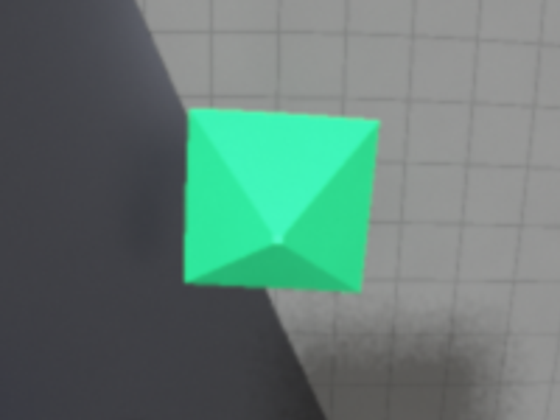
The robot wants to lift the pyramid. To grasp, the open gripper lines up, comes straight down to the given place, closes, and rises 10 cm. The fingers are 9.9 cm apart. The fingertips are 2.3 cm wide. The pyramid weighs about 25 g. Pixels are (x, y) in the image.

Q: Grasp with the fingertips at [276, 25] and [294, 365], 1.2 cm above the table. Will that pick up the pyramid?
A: No
